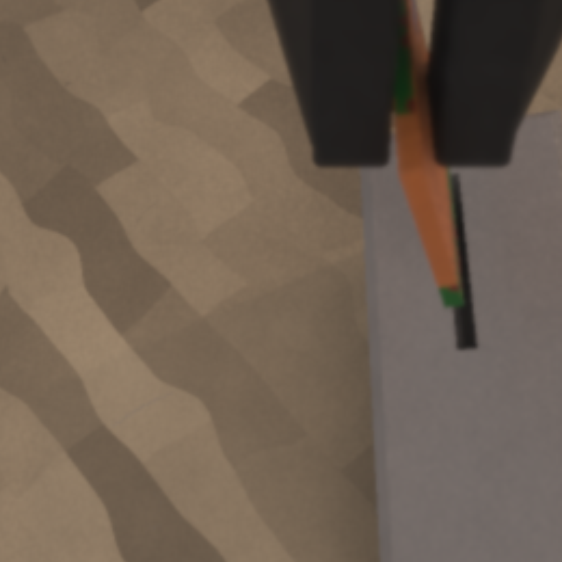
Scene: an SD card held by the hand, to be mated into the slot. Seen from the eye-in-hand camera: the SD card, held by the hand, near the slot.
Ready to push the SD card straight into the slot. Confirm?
Yes. It's lined up and straight, so push it straight in.

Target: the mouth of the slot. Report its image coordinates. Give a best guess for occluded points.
(457, 257)

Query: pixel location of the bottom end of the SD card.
(445, 210)

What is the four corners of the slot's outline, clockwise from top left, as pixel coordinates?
(440, 175), (458, 172), (477, 348), (456, 350)

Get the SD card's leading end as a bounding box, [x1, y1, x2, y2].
[428, 121, 464, 308]

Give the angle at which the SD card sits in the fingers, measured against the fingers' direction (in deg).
17°

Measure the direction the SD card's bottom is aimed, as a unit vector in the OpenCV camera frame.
[0.22, 0.48, 0.85]

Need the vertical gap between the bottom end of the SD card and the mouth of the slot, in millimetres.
14 mm

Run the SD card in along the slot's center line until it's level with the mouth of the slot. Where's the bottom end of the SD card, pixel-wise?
(457, 257)

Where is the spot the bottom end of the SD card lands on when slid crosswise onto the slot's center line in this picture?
(445, 211)
